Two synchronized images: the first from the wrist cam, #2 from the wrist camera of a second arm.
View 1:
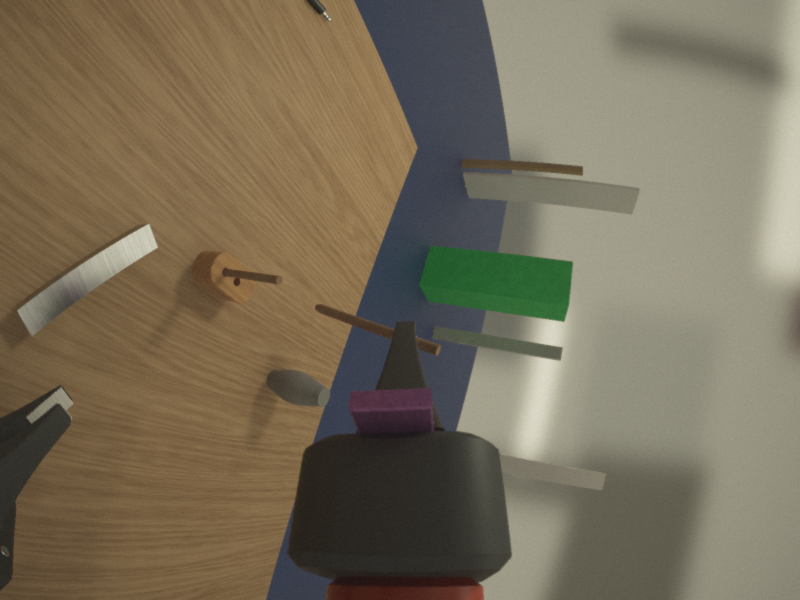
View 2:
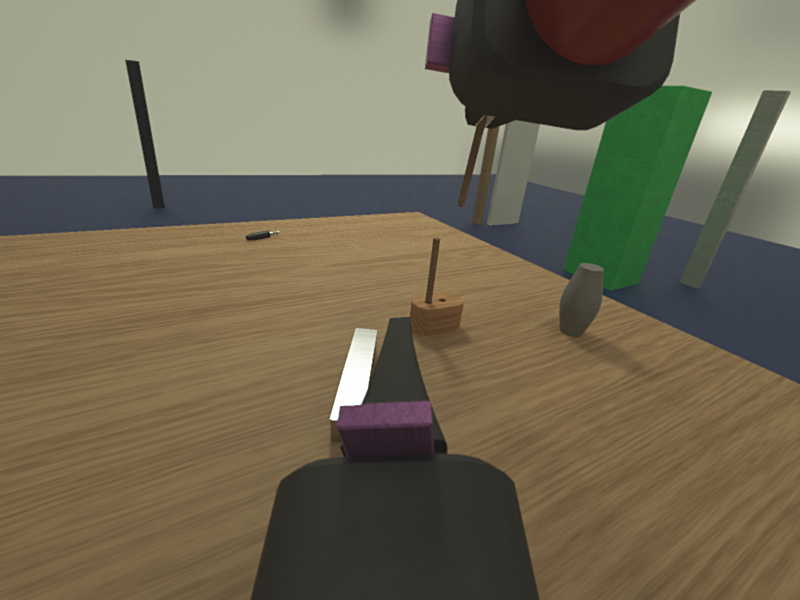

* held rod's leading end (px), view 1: [316, 307]
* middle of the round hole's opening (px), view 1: [236, 281]
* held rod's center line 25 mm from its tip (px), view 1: [354, 320]
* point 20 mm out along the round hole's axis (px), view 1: [256, 285]
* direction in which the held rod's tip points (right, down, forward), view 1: [-0.86, -0.26, 0.43]
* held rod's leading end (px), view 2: [460, 206]
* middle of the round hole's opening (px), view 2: [442, 300]
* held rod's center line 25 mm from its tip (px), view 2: [470, 167]
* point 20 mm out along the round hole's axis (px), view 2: [445, 275]
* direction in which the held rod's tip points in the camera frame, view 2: [-0.15, 0.83, 0.53]
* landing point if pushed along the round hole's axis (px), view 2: [445, 304]
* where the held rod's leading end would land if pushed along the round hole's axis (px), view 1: [230, 290]

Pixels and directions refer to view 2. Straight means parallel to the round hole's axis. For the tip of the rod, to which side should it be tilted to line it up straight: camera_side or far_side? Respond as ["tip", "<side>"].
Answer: ["tip", "camera_side"]

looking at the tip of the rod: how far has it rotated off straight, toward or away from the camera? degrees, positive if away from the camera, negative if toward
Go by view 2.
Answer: +5.5°

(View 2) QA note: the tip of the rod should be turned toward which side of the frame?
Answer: Right

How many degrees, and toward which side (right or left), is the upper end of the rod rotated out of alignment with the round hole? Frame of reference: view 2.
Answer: 5.2° to the right

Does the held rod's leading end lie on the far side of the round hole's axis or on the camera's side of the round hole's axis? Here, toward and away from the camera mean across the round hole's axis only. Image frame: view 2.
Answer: camera's side

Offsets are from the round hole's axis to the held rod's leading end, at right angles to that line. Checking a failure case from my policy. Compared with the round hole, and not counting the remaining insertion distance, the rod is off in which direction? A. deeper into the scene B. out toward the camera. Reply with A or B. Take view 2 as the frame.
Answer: B

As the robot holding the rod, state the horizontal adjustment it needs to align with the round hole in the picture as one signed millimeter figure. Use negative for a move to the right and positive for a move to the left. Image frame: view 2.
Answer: +2.9 mm
